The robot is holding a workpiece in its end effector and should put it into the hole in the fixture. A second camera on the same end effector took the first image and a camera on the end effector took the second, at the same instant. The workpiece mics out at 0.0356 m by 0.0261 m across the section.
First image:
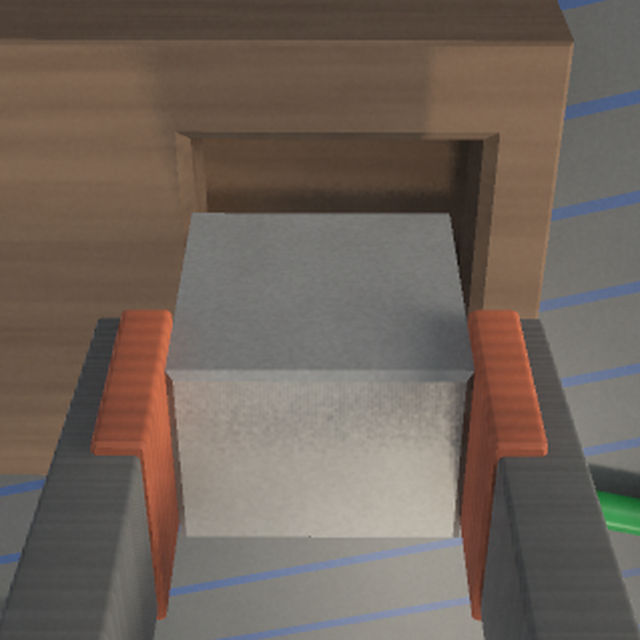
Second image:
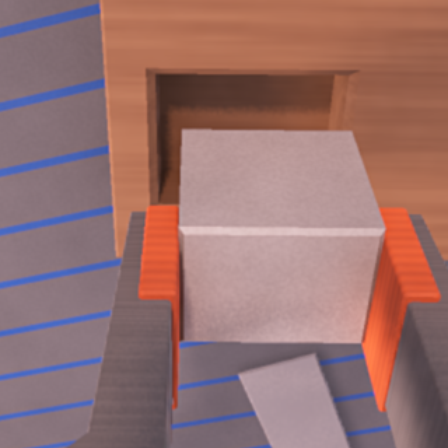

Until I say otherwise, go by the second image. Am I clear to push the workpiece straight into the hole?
Yes. It's lined up and straight, so guide it straight in.
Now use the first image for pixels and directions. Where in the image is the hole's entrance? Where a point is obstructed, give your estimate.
(336, 246)
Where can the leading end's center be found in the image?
(320, 290)
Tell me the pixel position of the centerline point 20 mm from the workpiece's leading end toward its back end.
(320, 369)
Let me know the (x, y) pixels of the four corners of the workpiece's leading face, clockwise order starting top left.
(199, 215), (441, 216), (431, 359), (209, 358)
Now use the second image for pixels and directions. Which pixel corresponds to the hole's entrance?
(248, 147)
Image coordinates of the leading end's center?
(262, 182)
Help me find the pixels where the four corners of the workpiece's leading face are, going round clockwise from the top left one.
(186, 131), (346, 133), (332, 229), (186, 228)
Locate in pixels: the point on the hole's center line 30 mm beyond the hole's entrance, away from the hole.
(256, 214)
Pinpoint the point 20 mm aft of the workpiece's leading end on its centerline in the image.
(269, 232)
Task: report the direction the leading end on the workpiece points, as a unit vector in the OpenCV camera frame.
[0.00, -0.61, 0.79]
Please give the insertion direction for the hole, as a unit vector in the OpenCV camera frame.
[0.00, -0.61, 0.79]
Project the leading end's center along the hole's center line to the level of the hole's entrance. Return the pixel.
(258, 151)
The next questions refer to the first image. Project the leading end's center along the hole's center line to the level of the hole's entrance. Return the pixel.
(321, 240)
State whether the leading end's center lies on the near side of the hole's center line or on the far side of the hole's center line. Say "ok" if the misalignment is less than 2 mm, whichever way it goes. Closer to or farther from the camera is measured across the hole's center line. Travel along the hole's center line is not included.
ok
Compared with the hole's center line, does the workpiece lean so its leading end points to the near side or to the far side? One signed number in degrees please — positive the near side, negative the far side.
0
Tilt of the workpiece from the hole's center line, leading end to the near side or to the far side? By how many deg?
0°
